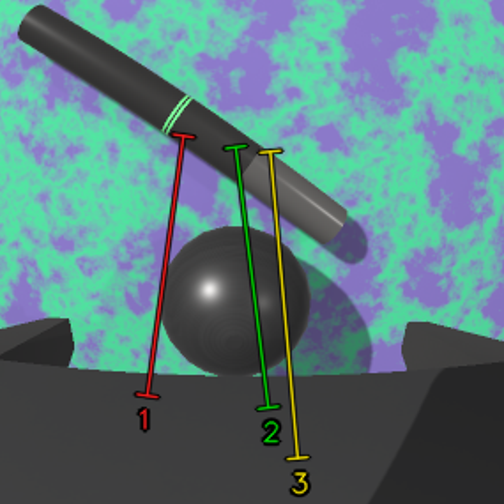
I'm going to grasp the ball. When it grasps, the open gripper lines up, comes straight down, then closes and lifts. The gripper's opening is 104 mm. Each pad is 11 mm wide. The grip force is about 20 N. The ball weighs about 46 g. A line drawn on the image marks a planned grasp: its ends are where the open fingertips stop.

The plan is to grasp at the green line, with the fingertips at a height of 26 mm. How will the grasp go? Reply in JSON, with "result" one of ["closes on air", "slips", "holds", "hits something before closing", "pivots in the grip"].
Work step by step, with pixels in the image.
Open fingertips: (235, 147) and (268, 407)
Way in: clear.
The fingers overlap it by 27 mm from their tips.
Width at the pads: 52 mm
Once gripped, the pads press on it about 10° from head-on.
Weight: about 46 g
Center of mass: (235, 301), 7 mm horizontally from the middle of where it's gripped
The pads can hold that.
Answer: {"result": "holds"}
